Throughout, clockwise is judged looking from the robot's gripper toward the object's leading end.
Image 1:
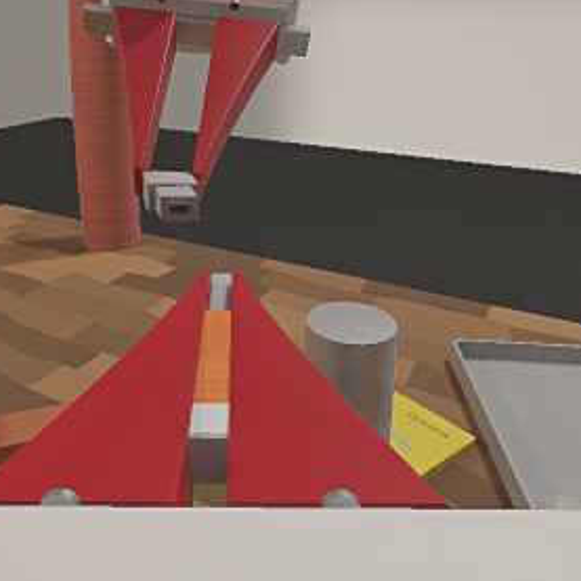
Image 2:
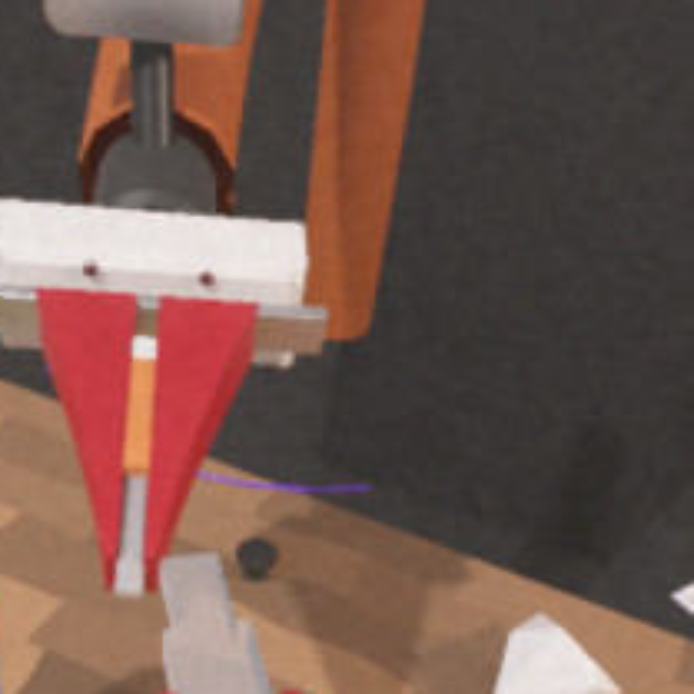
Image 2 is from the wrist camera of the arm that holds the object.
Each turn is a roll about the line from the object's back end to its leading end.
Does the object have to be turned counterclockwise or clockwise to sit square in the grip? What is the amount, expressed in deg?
5.2° counterclockwise
